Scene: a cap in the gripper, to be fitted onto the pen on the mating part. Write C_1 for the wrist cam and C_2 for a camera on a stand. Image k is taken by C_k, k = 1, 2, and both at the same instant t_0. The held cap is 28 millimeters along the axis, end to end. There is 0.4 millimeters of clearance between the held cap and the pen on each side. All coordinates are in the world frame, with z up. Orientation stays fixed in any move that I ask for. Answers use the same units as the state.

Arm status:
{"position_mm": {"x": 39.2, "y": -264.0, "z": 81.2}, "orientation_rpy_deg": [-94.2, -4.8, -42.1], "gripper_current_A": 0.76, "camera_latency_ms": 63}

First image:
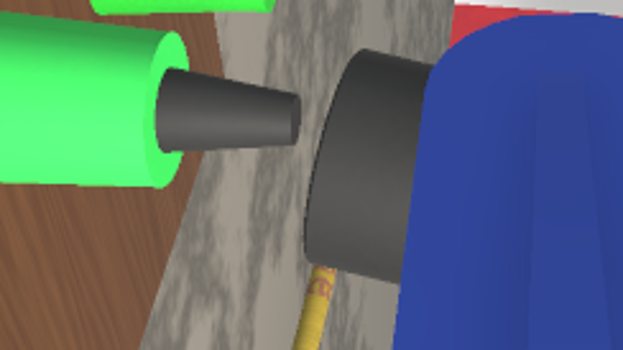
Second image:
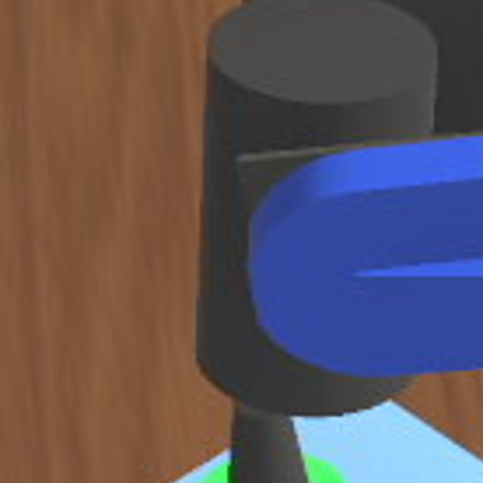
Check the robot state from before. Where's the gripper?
{"x": 39.2, "y": -264.0, "z": 81.2}
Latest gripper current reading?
0.76 A
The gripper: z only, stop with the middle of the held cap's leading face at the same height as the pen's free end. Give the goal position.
{"x": 39.2, "y": -264.0, "z": 77.2}
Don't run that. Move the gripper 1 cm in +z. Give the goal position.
{"x": 39.2, "y": -264.0, "z": 91.2}
